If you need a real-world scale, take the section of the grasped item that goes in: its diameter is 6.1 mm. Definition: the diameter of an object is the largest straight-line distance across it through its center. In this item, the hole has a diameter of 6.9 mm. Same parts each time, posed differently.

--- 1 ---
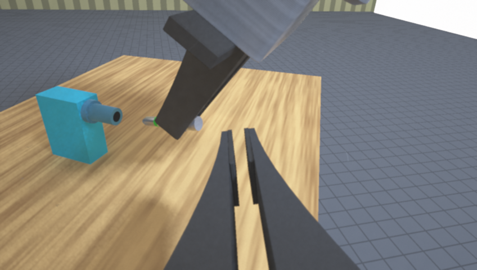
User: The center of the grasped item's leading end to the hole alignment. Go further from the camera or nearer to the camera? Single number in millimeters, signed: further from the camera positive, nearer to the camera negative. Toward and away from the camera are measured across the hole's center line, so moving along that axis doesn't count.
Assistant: -2.7
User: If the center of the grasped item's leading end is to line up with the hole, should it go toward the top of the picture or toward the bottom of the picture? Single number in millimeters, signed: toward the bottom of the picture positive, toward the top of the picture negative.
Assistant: 1.0
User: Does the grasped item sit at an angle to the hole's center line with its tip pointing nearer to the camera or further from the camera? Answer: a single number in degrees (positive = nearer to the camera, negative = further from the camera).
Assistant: -12
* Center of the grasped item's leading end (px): (144,121)
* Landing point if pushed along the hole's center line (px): (119,115)
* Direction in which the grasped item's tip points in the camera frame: [-0.88, -0.06, 0.47]

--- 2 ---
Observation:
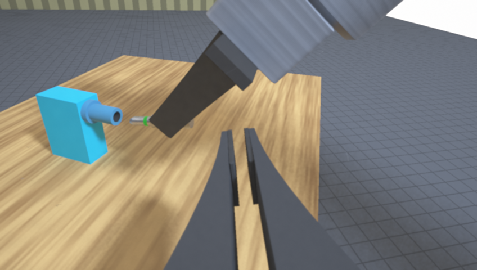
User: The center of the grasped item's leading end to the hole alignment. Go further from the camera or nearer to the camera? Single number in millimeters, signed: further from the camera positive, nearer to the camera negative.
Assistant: -4.0
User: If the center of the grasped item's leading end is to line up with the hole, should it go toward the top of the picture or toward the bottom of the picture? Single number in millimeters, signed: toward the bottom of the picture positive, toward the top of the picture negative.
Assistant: -0.7
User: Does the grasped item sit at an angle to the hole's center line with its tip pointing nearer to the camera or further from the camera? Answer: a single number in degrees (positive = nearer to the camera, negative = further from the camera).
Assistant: 2
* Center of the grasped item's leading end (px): (130,120)
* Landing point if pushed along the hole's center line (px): (120,118)
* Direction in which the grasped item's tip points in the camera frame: [-0.97, -0.02, 0.24]

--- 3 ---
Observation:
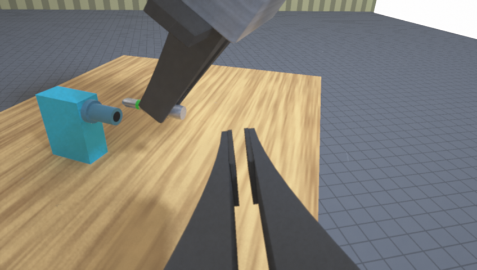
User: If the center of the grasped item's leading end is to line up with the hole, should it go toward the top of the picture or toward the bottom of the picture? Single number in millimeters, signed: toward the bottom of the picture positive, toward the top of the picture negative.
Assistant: 10.1
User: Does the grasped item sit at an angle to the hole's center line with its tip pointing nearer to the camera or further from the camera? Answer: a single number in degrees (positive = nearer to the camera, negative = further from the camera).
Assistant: 2
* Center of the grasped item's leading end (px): (123,101)
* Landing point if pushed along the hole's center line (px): (119,100)
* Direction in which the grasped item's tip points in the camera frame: [-0.95, -0.19, 0.24]

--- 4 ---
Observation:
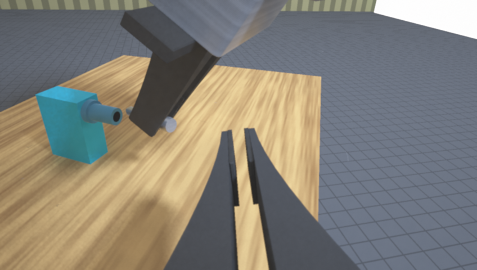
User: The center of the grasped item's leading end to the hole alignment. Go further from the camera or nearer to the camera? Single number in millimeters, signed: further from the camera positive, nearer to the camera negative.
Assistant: -3.5
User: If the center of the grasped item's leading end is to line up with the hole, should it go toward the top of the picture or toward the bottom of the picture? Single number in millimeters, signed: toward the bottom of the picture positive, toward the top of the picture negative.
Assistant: 5.5
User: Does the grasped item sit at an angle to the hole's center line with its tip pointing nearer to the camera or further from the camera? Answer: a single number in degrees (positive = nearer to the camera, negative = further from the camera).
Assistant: -18
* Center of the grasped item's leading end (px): (127,110)
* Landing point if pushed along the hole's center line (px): (122,109)
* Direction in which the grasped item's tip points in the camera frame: [-0.79, -0.25, 0.55]

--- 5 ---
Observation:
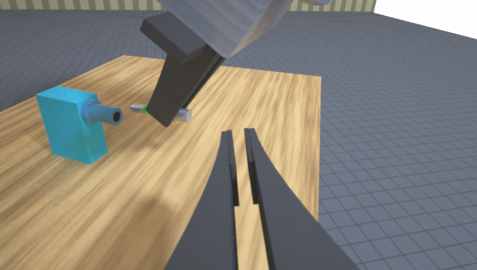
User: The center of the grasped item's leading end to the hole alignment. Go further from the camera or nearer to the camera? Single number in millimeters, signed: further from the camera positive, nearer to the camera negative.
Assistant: -8.6
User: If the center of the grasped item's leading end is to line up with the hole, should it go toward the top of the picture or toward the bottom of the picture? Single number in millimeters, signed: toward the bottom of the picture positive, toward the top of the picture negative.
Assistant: 7.9
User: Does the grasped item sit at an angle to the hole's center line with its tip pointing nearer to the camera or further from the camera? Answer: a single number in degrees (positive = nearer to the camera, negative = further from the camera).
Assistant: 3
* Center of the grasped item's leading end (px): (131,107)
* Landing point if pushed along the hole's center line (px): (127,106)
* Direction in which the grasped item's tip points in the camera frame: [-0.96, -0.16, 0.23]
